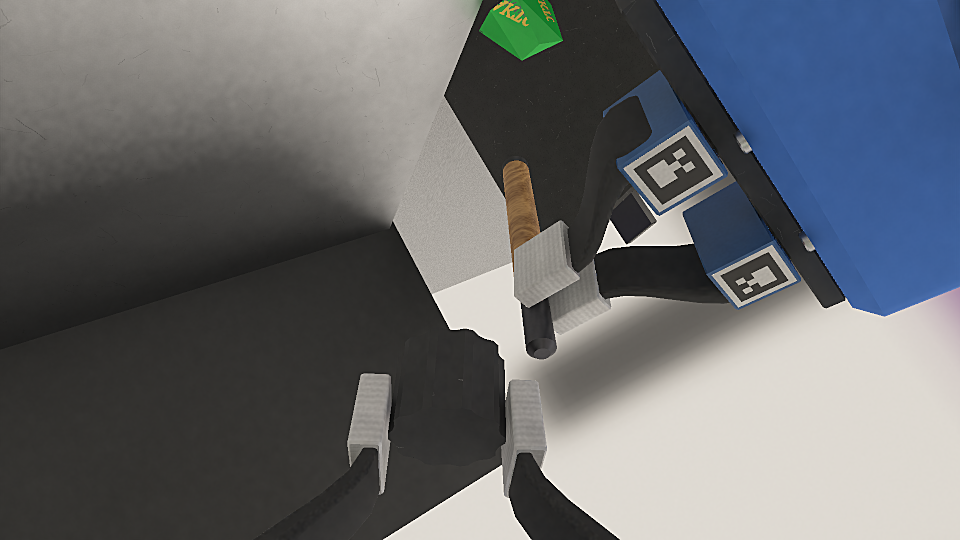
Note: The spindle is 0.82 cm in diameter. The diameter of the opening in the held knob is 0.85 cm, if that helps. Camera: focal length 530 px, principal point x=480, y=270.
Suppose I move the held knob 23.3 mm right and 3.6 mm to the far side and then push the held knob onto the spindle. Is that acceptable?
No. Swing the held knob's tail end 2.3° right and 4.2° to the near side, pivoting on its leading end. Then make that move, and push it straight on.
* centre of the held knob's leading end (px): x=451, y=360
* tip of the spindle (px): x=542, y=354
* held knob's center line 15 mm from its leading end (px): x=448, y=413
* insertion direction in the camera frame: [-0.02, -0.63, 0.77]
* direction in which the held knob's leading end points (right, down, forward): [0.02, -0.69, 0.72]
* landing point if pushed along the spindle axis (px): x=452, y=349
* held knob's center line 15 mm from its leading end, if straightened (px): x=450, y=410
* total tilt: 4.8°
